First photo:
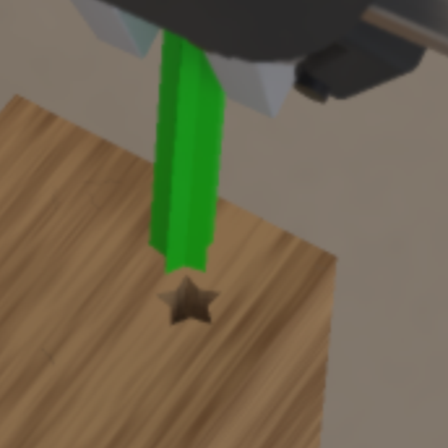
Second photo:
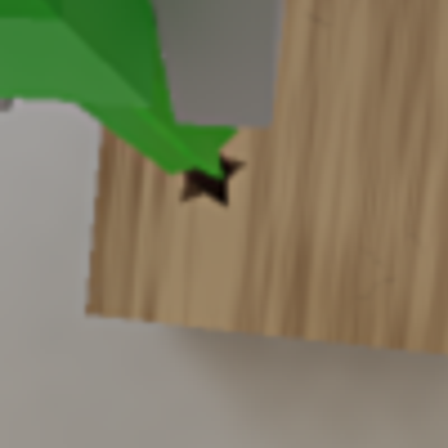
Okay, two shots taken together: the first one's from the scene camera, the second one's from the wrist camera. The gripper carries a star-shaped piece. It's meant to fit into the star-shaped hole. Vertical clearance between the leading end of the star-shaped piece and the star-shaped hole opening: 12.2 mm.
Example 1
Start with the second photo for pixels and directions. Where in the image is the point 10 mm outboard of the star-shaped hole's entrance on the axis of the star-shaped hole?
x=194, y=159
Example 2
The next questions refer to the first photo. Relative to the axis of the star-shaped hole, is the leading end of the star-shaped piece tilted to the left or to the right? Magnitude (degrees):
1° left
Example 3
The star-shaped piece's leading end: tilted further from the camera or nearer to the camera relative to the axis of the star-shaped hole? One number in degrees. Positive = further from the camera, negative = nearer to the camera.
0
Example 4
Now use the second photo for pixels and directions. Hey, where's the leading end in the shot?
x=198, y=142
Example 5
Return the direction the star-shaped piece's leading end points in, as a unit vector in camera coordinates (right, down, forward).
[0.07, -0.12, 0.99]
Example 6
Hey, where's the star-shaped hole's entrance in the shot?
x=206, y=172
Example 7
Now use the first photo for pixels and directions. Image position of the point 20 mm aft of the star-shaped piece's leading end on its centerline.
x=189, y=161
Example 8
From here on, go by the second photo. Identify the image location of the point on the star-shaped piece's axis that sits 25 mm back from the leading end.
x=154, y=97
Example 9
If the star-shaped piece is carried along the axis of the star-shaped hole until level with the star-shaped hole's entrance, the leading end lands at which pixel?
x=212, y=159
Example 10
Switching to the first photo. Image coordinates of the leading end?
x=182, y=253
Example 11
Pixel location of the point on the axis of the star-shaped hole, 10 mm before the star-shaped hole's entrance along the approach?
x=191, y=257
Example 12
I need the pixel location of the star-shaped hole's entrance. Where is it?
x=189, y=302
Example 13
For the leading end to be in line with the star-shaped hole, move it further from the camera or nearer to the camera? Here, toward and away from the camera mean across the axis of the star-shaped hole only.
Further
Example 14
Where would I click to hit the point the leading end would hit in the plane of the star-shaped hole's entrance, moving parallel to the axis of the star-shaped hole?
x=179, y=307
